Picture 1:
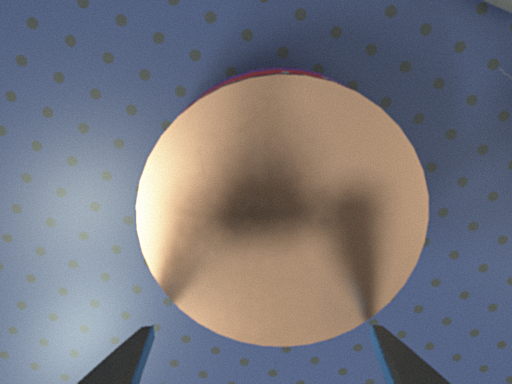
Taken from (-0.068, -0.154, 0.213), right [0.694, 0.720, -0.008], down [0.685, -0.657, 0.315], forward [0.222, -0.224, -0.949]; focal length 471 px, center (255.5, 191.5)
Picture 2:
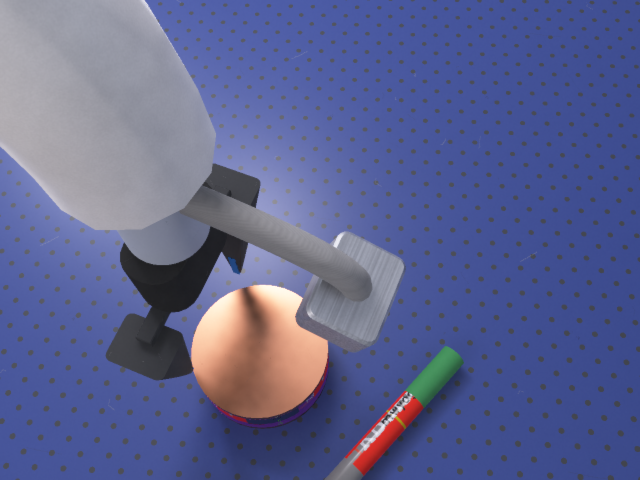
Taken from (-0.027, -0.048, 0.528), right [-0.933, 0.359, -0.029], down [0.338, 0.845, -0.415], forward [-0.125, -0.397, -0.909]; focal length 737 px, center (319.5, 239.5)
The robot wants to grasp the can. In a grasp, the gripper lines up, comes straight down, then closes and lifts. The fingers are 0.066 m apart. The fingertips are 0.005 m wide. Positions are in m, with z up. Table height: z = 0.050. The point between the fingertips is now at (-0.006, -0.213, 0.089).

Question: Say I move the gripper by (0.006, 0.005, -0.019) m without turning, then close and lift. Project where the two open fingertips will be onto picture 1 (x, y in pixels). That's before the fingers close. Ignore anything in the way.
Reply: (188, 300) and (379, 299)

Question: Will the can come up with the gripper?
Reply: No

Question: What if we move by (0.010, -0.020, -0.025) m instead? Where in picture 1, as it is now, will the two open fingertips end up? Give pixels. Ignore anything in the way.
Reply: (152, 339) and (331, 338)

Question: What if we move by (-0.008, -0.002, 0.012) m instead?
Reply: (117, 343) and (353, 342)
